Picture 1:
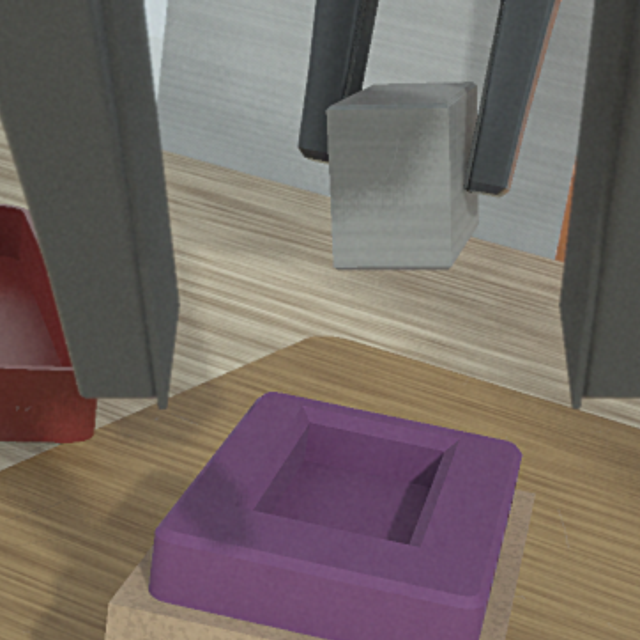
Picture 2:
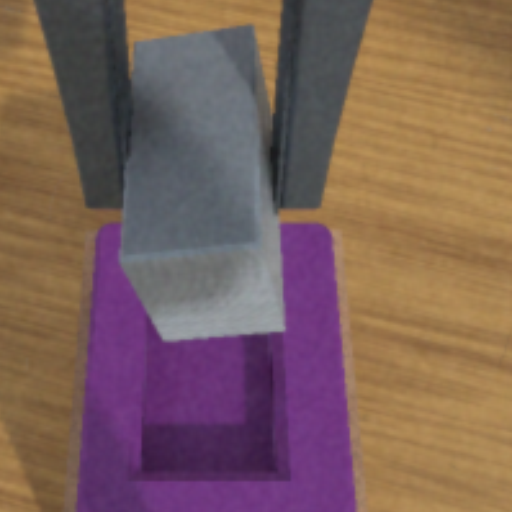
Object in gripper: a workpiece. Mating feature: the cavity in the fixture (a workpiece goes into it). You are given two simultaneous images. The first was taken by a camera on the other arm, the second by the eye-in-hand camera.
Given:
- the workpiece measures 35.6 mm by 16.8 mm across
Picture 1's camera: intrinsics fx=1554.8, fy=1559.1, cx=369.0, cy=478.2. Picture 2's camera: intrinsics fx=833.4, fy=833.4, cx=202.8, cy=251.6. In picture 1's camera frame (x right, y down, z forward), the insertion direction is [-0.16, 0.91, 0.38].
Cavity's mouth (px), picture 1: (356, 469)
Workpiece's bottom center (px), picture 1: (410, 248)
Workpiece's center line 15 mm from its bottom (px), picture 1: (408, 146)
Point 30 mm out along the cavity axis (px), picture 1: (386, 285)
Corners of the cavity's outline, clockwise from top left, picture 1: (311, 411), (446, 440), (408, 538), (250, 504)
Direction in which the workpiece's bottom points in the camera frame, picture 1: [0.04, 0.95, 0.32]
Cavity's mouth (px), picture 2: (208, 352)
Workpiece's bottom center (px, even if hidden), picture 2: (223, 229)
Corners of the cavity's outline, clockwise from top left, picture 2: (147, 250), (268, 250), (278, 468), (139, 468)
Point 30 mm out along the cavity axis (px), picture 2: (209, 275)
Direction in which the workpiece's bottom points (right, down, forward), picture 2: [0.20, 0.51, 0.84]
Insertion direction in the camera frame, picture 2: [0.00, 0.49, 0.87]
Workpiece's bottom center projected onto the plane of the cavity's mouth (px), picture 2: (219, 326)
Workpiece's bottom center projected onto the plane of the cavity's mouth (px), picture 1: (374, 461)
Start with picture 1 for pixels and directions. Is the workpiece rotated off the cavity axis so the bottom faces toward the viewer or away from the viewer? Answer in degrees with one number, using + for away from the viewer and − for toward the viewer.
-4
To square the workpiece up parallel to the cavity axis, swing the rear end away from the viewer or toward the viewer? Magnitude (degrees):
4° toward
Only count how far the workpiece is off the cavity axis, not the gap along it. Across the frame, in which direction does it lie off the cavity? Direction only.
right
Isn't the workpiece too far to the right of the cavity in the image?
Yes
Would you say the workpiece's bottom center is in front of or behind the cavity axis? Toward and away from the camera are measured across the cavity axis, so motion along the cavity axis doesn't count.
Behind
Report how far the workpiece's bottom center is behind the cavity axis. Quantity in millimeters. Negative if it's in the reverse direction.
4.8
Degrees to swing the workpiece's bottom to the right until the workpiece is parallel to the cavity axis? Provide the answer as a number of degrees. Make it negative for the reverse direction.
-11
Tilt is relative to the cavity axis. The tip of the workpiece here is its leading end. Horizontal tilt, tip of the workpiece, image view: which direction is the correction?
Left
